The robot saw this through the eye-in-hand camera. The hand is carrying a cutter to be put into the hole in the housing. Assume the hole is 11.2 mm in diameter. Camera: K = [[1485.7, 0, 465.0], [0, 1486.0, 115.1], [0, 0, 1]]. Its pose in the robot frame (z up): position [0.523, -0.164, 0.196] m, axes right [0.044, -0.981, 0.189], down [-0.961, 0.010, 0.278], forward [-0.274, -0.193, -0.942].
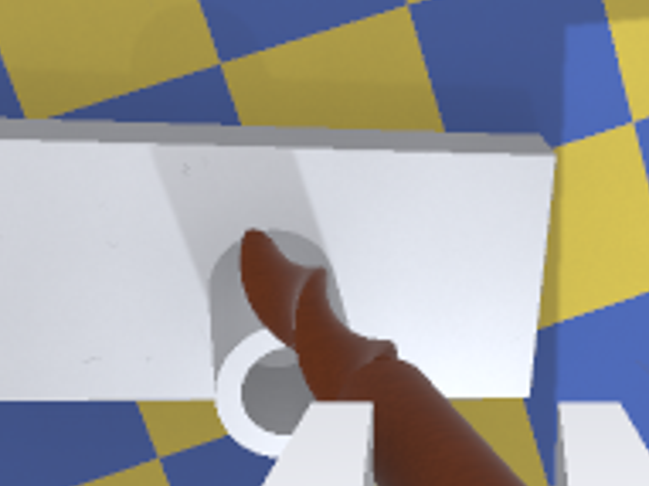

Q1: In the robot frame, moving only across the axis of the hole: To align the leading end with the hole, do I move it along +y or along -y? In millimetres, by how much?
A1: 3.0 mm -y
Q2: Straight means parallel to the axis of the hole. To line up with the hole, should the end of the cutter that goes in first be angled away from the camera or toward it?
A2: toward
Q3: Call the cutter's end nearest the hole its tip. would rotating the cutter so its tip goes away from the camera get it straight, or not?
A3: no
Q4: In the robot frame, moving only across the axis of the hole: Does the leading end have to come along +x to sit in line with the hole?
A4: No
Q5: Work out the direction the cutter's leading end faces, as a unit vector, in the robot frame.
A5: [-0.06, 0.18, -0.98]
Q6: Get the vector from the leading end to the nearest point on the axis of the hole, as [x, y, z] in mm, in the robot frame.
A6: [-17.1, -3.0, 0.0]
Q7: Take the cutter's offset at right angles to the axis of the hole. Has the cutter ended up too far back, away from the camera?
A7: No
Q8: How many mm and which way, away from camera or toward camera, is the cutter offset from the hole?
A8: 17.4 mm toward the camera.
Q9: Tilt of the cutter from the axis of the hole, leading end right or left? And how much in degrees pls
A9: 11 degrees left
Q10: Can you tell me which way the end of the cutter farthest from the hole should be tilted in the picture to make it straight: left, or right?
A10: Left
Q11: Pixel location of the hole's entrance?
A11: [290, 391]
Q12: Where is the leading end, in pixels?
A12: [265, 261]
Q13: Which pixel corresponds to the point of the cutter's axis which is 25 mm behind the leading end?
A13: [331, 341]
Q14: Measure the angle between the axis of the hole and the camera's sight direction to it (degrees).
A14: 27
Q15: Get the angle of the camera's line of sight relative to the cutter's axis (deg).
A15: 23
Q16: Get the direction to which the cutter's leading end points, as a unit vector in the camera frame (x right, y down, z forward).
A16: [-0.37, -0.22, 0.90]
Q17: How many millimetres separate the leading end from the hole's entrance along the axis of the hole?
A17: 2.4 mm
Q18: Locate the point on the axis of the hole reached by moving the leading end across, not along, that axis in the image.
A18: [291, 401]
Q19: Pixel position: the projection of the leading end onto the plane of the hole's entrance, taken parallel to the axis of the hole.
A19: [264, 253]
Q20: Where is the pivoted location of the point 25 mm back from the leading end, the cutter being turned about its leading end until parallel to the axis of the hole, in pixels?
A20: [282, 359]
